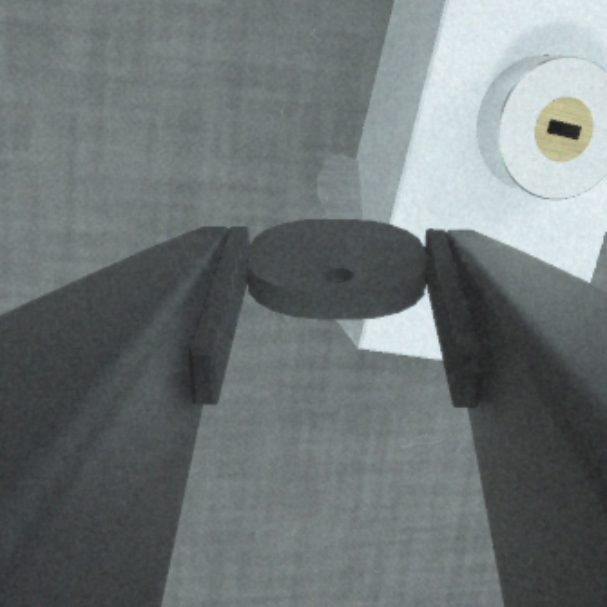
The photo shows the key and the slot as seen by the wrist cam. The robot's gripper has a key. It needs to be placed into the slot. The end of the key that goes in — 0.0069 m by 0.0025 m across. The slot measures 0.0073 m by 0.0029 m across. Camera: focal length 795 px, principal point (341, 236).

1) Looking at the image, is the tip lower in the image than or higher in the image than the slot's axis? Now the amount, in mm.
18 mm lower
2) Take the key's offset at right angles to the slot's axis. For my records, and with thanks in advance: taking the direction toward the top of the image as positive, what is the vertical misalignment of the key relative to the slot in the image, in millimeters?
-18 mm
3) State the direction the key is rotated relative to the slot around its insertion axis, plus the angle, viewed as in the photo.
counterclockwise, 14.4°
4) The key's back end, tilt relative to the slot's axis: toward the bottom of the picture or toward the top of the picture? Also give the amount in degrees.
13.3° down
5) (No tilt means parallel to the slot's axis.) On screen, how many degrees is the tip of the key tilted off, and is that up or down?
13.3°, up
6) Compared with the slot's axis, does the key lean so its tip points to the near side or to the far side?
Far side
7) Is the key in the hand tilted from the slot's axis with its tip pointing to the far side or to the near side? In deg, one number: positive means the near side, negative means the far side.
-11.3
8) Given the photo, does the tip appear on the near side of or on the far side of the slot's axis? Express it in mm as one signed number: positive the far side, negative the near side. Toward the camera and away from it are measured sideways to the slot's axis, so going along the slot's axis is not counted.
-45
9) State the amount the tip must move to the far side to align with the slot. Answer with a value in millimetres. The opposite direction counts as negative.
45
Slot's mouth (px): (564, 129)
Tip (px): (338, 161)
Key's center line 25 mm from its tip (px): (337, 214)
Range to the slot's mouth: 16.4 cm
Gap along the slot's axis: 8 mm
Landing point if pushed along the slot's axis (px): (327, 155)
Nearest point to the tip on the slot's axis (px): (585, 133)
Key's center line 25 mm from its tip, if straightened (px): (381, 186)
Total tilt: 17.4°
